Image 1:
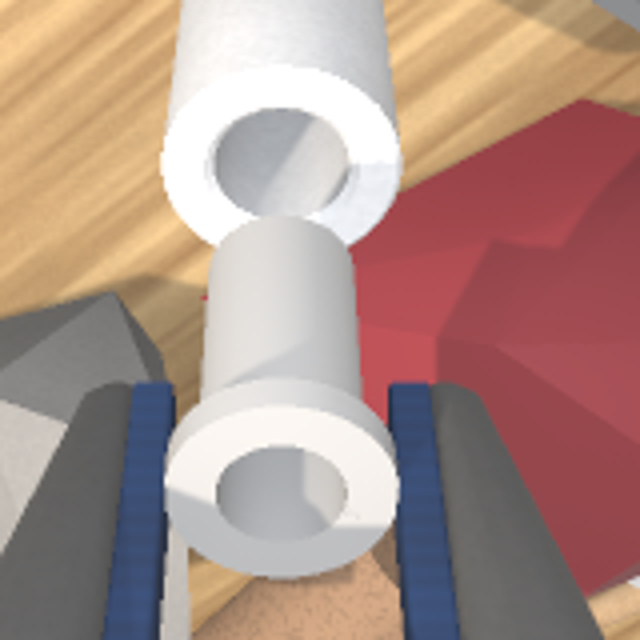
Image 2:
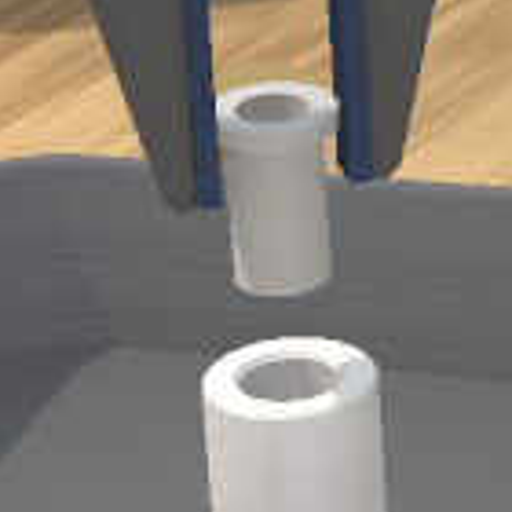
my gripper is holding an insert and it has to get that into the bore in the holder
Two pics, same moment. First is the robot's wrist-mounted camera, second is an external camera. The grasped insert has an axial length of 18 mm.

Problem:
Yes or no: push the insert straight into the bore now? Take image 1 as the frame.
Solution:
Yes. It's lined up and straight, so guide it straight in.
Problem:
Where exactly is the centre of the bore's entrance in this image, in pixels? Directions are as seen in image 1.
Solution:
[281, 171]
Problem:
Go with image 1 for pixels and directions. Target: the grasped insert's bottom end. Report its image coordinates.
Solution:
[281, 273]
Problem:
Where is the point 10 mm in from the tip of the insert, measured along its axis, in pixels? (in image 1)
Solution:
[281, 388]
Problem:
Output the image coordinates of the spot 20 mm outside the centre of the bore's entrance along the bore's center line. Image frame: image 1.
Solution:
[281, 377]
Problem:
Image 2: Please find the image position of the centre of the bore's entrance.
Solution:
[289, 375]
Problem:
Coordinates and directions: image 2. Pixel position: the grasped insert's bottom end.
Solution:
[283, 275]
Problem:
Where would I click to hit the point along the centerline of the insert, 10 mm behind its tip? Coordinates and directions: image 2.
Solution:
[276, 181]
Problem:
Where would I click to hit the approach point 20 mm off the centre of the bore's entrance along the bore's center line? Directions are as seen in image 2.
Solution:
[277, 189]
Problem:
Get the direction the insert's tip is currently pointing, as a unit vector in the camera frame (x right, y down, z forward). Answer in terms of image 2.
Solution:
[0.03, 0.94, 0.33]
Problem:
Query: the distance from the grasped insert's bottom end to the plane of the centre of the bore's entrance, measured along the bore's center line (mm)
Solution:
10.8
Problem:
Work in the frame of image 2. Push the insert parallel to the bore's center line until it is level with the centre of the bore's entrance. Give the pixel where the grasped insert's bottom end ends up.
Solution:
[289, 375]
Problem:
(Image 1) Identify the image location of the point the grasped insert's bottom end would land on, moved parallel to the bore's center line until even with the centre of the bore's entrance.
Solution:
[281, 171]
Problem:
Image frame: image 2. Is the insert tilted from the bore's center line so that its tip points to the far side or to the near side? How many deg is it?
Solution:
0 degrees
